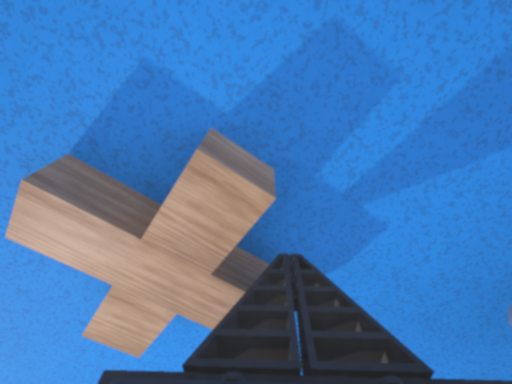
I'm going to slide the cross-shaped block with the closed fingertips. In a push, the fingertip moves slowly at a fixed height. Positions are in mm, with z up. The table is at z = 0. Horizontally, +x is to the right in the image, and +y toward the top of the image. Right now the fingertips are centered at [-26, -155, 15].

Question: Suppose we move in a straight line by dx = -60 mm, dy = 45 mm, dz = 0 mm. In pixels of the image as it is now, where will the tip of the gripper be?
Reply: [120, 154]

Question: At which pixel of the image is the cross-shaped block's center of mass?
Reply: [169, 259]

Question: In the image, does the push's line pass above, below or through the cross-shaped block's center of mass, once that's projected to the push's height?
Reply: Above it

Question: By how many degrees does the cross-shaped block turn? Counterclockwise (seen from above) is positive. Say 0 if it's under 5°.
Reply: 47

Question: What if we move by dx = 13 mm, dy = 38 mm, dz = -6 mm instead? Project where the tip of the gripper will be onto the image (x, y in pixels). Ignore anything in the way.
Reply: [329, 169]

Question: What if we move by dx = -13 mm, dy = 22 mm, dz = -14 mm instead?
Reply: [258, 195]
